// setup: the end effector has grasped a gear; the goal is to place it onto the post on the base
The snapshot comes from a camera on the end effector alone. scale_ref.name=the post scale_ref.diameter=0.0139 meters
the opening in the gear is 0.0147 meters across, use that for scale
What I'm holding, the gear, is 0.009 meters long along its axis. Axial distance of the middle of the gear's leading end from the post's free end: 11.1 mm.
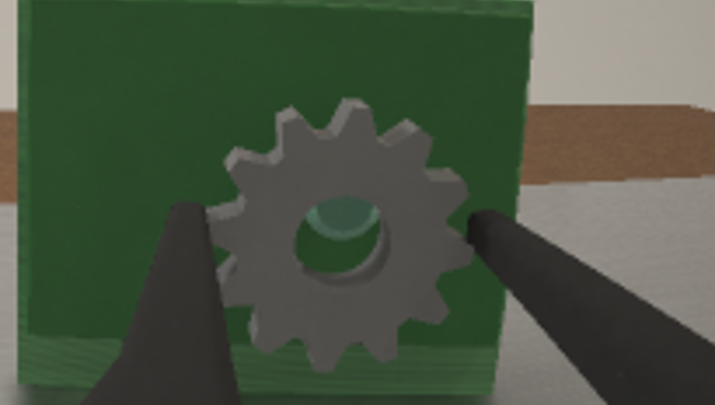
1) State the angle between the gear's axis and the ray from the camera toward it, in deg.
18.1 deg

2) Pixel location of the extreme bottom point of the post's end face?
(343, 231)

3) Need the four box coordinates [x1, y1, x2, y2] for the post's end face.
[316, 173, 373, 231]

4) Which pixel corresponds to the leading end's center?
(334, 229)

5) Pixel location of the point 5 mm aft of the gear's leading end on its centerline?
(339, 237)

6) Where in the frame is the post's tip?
(345, 202)

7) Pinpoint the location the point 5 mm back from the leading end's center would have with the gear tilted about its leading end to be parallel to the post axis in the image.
(339, 237)

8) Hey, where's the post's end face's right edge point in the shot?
(373, 203)

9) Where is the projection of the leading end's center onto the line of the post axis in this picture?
(356, 220)

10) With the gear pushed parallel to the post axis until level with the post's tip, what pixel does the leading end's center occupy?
(323, 211)
